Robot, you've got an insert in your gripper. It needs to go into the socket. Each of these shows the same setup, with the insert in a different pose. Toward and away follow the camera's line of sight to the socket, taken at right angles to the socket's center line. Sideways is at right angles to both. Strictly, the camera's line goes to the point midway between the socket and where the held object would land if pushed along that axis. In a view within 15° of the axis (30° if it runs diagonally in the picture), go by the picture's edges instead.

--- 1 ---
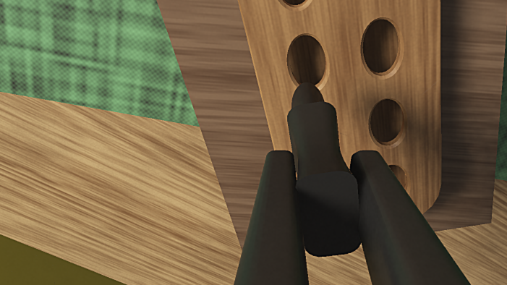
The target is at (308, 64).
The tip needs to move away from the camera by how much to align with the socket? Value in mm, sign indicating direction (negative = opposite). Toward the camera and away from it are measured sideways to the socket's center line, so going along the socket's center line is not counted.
-0.7

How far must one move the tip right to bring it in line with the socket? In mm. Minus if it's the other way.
2.1

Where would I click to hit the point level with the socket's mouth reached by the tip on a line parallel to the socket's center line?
(300, 68)

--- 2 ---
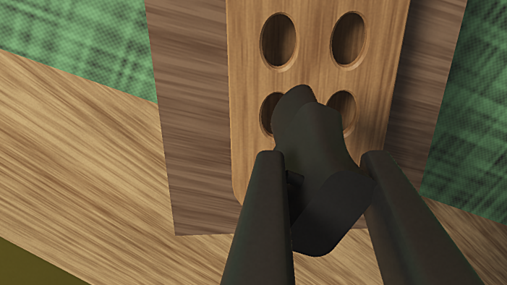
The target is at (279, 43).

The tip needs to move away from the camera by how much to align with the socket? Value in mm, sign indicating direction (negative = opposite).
-4.2

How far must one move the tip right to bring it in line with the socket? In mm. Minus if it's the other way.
1.1

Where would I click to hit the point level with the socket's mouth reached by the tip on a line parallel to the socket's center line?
(279, 58)

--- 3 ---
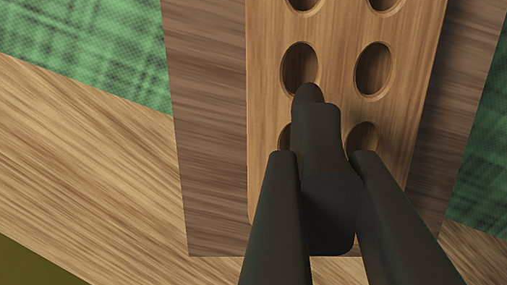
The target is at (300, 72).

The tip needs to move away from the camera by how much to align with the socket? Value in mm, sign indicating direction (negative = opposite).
0.0

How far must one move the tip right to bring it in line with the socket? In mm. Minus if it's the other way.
0.0

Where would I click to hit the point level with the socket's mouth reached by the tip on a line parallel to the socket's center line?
(300, 72)

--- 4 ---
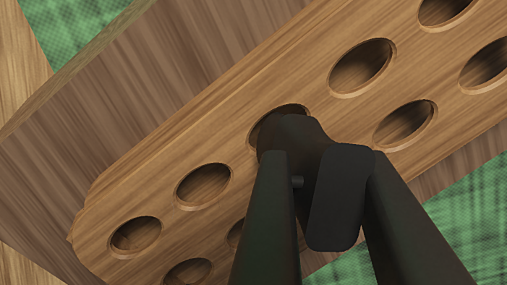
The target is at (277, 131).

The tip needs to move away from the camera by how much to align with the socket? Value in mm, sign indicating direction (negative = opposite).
-1.0

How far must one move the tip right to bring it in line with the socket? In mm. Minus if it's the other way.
1.9

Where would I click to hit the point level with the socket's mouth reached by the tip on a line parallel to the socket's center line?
(270, 137)

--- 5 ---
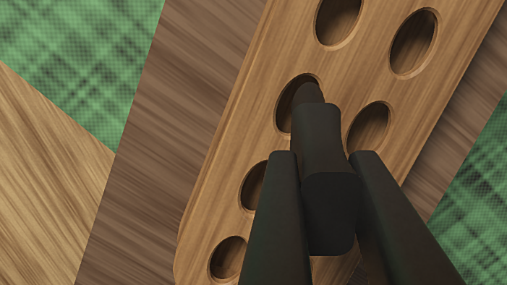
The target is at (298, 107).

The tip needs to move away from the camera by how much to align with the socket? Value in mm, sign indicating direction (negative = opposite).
0.7

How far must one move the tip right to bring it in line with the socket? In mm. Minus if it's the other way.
-1.7

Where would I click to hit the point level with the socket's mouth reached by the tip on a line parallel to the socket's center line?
(303, 101)

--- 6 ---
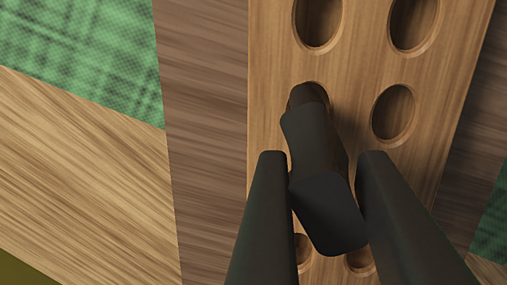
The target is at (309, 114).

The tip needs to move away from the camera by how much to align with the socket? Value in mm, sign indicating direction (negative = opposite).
1.8

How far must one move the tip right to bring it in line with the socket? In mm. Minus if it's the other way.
0.0

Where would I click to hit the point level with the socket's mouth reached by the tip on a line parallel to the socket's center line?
(308, 107)

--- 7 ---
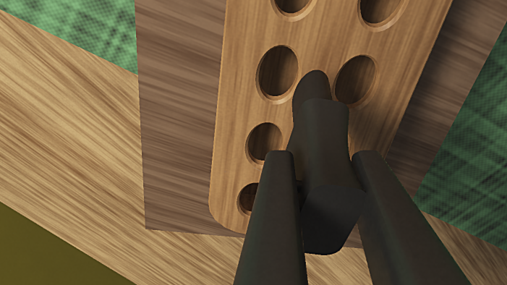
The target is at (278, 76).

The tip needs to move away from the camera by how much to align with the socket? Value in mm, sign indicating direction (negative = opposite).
1.6

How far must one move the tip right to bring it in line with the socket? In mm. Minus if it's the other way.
-6.7

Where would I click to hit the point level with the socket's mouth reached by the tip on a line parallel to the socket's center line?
(306, 67)
